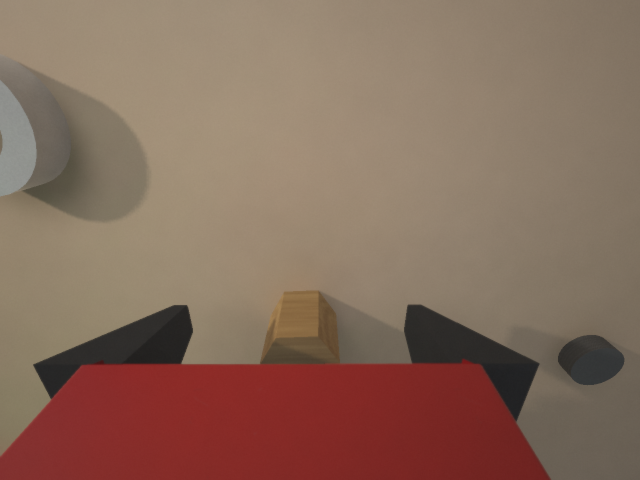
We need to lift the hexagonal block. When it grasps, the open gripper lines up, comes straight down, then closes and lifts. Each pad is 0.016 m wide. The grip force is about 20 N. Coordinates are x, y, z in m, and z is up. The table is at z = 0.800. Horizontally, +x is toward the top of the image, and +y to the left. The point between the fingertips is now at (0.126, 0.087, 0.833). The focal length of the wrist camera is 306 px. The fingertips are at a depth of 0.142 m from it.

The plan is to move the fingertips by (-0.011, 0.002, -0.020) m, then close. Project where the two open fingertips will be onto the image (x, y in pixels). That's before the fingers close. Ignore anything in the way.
(204, 311) and (389, 310)

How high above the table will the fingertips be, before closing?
0.013 m

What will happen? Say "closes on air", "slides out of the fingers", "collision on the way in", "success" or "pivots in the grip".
success
